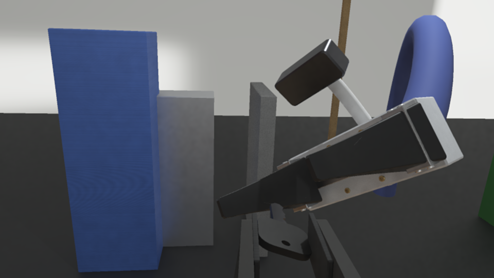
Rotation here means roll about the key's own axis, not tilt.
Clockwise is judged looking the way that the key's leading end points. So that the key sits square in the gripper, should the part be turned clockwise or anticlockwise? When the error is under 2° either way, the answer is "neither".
Anticlockwise
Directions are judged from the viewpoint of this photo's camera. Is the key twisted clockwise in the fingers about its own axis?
Yes
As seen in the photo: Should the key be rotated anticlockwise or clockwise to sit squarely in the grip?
Anticlockwise
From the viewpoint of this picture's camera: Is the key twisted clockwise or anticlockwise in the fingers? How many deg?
19° clockwise
